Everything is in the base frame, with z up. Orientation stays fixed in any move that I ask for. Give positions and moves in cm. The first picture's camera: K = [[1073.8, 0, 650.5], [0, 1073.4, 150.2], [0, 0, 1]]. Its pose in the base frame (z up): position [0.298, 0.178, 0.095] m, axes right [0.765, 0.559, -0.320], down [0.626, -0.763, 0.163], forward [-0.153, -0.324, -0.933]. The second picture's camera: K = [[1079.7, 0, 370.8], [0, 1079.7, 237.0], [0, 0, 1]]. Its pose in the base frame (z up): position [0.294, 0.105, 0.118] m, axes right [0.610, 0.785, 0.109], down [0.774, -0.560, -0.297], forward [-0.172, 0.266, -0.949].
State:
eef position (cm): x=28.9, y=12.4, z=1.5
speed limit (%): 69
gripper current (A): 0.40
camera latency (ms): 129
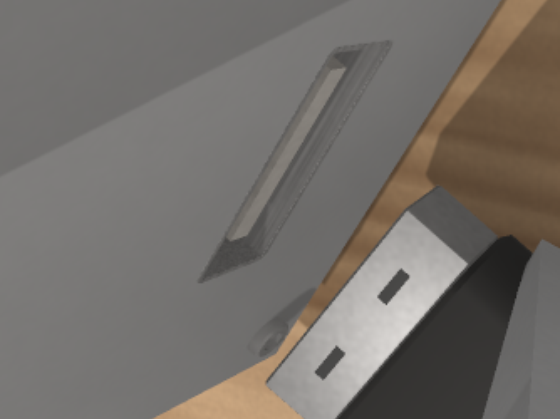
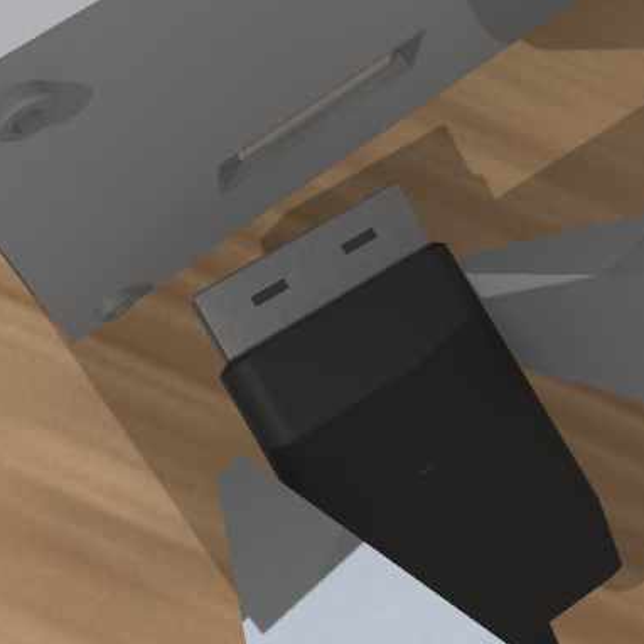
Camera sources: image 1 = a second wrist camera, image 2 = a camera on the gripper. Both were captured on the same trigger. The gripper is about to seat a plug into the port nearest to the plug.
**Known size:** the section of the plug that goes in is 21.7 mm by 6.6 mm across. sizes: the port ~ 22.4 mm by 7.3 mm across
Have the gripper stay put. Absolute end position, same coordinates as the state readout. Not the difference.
x=28.9, y=12.4, z=1.5
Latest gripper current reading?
0.40 A
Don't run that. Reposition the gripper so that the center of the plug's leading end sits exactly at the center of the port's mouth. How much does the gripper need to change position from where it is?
x=-0.7, y=0.9, z=0.5
